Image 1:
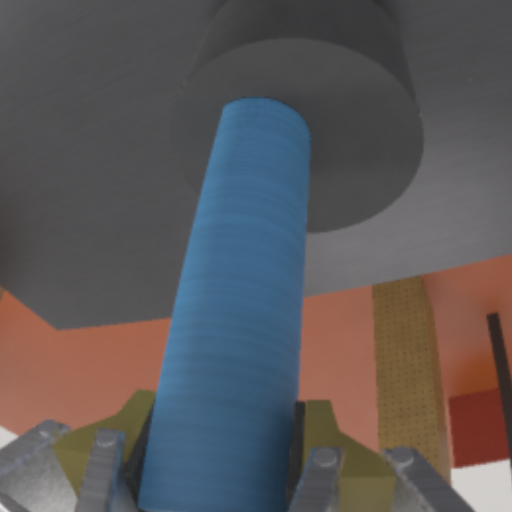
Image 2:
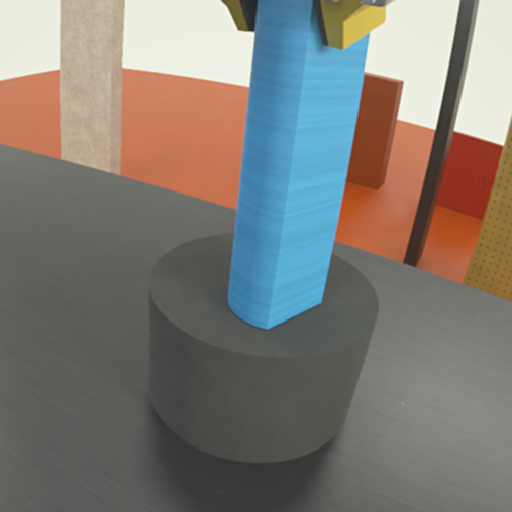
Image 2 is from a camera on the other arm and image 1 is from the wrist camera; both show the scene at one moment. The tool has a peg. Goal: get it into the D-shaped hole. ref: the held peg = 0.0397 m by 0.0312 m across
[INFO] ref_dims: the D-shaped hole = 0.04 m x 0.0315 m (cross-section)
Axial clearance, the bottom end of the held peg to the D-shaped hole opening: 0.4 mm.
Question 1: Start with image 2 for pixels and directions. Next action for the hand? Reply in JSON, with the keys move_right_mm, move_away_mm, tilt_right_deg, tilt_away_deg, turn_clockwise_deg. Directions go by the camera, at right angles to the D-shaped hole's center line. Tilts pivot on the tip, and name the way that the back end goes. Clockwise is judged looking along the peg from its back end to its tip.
{"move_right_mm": 0.0, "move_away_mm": 0.0, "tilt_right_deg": 0, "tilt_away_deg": 0, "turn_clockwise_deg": 0}
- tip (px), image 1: x=259, y=139
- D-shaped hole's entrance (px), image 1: x=259, y=138
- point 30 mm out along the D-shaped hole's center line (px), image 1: x=250, y=194
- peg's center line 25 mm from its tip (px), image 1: x=251, y=185
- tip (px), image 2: x=275, y=302
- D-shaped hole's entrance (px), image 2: x=275, y=303
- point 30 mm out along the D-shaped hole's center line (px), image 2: x=285, y=238
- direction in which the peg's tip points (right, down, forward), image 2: [-0.09, 0.85, 0.53]
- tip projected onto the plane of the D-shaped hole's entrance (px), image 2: x=275, y=303
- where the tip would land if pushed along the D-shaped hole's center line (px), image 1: x=259, y=138

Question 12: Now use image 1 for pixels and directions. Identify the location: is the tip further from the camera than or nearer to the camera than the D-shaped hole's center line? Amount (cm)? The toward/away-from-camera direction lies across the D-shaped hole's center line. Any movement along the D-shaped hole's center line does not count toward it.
0.00 cm
